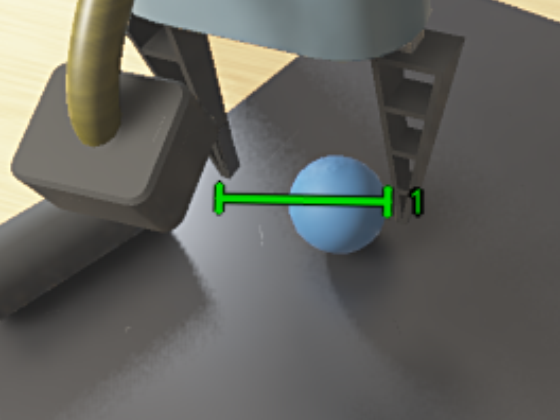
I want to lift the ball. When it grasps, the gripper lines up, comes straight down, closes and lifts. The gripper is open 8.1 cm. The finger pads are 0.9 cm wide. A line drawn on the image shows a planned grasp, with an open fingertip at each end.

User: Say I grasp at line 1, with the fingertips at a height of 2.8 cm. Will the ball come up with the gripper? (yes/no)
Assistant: yes
